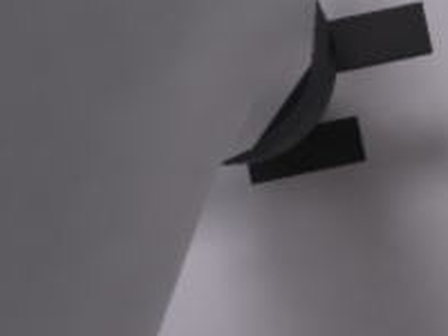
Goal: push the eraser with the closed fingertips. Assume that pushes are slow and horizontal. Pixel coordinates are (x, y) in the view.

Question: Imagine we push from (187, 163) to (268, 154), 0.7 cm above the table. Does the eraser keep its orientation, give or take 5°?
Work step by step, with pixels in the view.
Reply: In the view, it goes mostly right.
The center of mass is at (305, 150).
The push's line passes through the center of mass.
Pushing right, through the center of mass, slides it with almost no turn.
Answer: Yes.
